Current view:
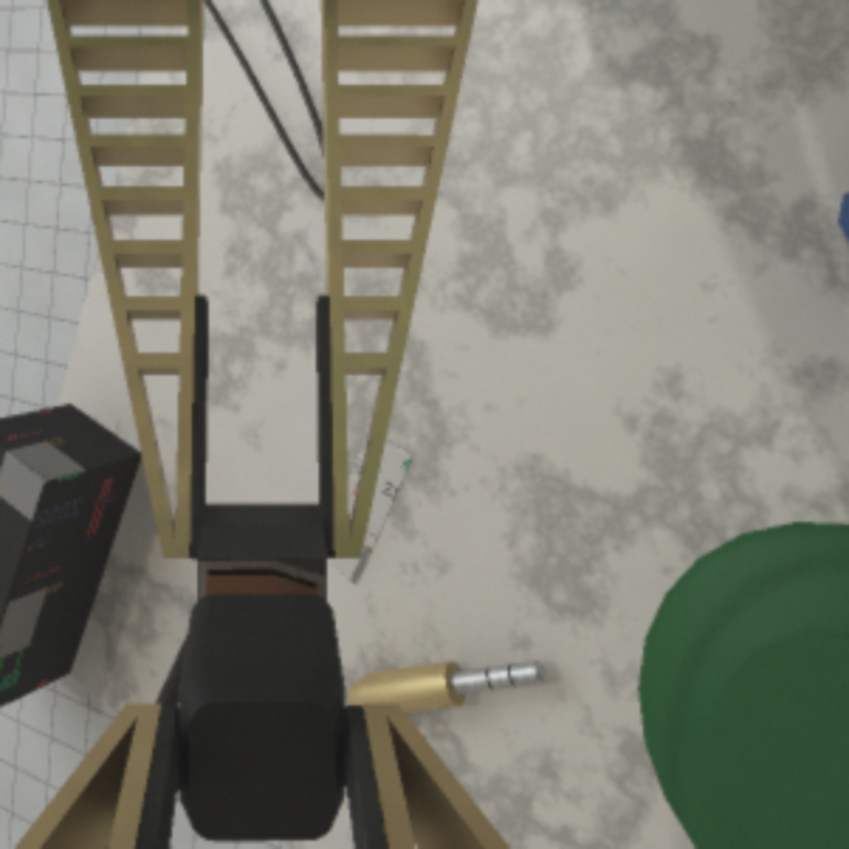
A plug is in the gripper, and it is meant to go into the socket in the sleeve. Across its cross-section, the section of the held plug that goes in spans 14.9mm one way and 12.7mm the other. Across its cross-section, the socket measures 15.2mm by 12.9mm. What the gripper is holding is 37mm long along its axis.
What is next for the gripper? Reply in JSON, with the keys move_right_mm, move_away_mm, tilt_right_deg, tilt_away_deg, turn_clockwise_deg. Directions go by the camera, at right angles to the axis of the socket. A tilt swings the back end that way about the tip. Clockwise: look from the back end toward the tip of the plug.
{"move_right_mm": 0.0, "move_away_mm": 0.0, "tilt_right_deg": 0, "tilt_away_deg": 0, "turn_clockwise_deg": 0}
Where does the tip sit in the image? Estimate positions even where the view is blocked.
(262, 621)
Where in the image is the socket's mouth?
(262, 616)
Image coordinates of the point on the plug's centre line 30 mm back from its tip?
(262, 738)
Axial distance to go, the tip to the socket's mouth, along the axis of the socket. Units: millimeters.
1.6 mm
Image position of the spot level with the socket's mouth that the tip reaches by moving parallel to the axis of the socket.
(262, 616)
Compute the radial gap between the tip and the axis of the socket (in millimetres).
0.0 mm
